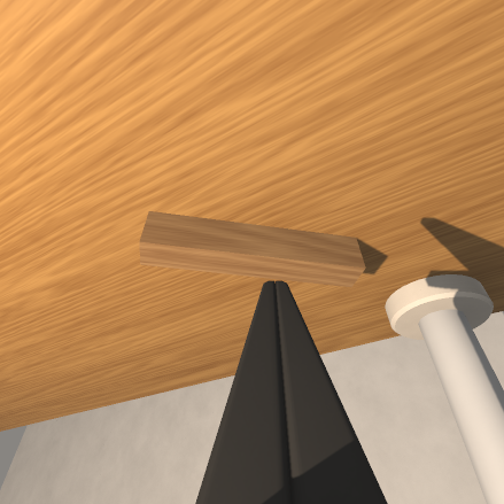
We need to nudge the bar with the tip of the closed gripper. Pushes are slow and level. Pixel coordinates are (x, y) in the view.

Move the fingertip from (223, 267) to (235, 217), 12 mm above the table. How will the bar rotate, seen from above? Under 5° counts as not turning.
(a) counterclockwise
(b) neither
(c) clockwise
c
